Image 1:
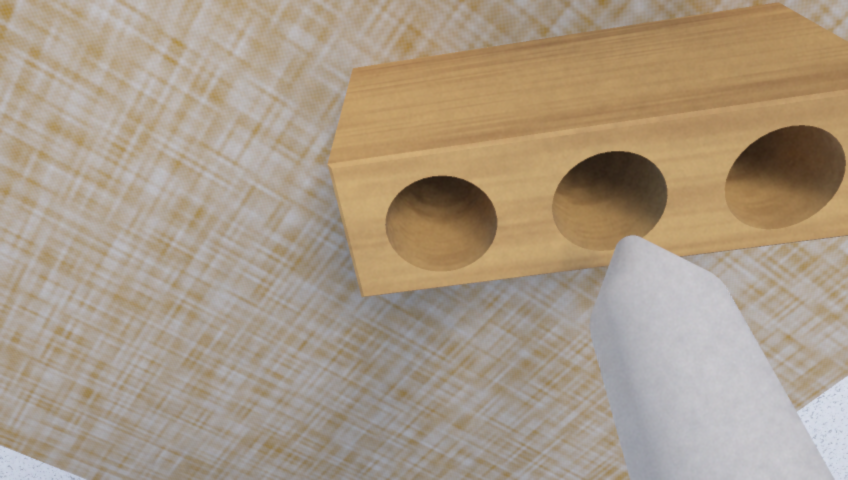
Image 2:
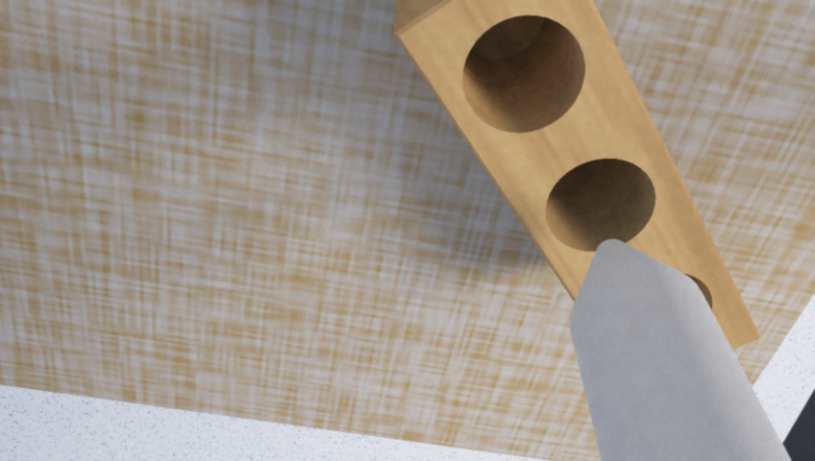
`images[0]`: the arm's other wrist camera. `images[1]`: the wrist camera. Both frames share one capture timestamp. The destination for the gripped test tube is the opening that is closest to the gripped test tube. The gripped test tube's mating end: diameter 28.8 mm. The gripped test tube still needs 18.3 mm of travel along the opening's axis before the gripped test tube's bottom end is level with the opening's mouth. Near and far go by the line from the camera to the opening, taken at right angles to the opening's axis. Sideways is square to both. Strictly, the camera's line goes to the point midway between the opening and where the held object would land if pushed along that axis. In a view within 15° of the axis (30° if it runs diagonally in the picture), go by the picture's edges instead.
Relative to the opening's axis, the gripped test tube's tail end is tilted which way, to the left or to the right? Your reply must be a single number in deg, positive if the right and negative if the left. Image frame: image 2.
-2
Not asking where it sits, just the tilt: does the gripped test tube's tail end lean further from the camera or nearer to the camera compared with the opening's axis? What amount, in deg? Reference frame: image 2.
Nearer, 1 degree
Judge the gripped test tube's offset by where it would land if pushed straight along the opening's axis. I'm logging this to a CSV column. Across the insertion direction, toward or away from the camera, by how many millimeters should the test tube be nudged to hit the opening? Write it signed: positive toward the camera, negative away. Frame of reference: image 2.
1.1
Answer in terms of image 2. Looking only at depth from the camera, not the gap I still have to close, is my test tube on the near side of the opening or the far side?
It's on the far side.
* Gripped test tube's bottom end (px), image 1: [630, 248]
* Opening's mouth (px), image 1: [609, 203]
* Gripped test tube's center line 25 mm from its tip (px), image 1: [658, 316]
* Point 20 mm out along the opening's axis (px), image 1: [628, 244]
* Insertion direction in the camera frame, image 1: [0.00, -0.54, 0.84]
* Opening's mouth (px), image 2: [600, 207]
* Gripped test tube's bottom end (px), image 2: [610, 251]
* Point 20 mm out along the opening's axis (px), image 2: [618, 248]
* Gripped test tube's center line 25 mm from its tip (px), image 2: [635, 315]
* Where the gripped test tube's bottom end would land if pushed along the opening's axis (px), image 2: [594, 212]
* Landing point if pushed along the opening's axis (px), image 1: [612, 209]
